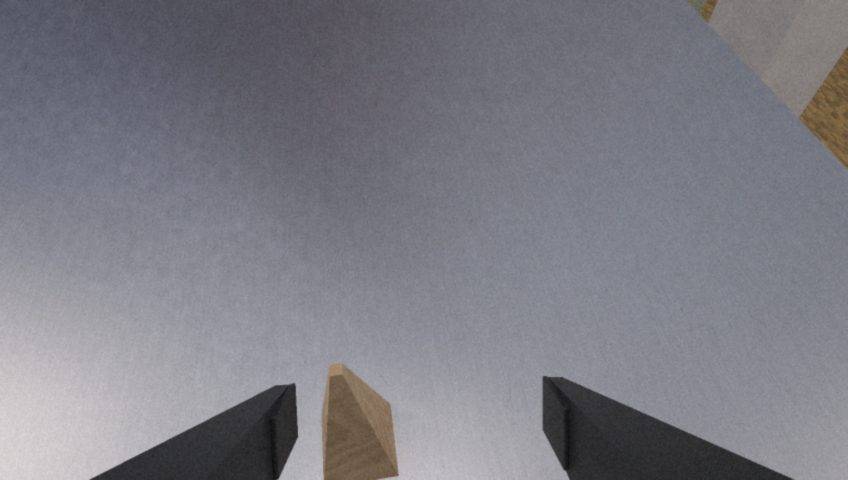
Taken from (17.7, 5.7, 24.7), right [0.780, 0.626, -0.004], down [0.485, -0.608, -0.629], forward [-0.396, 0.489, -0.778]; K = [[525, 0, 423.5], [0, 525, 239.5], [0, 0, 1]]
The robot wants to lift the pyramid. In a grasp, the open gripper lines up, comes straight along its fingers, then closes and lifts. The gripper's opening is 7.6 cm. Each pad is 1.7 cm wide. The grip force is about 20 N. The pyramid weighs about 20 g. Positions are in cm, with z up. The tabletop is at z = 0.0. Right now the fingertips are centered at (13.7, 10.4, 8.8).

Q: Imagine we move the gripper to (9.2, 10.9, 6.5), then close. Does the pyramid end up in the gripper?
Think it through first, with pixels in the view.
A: Open fingertips: (238, 350) and (437, 345)
Their height above the table: 6.5 cm
Way in: clear.
The fingers overlap it by 2.2 cm from their tips.
Width at the pads: 0.9 cm
Once gripped, the pads press on it about 20° from head-on.
Weight: about 20 g
Center of mass: (353, 426)
The pads can hold that.
Answer: Yes.

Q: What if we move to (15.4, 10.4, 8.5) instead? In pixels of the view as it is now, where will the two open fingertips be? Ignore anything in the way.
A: (337, 447) and (589, 440)

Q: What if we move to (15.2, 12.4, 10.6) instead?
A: (369, 366) and (630, 358)

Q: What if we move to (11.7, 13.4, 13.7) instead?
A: (292, 217) and (563, 211)

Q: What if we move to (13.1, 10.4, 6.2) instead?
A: (299, 427) and (515, 421)
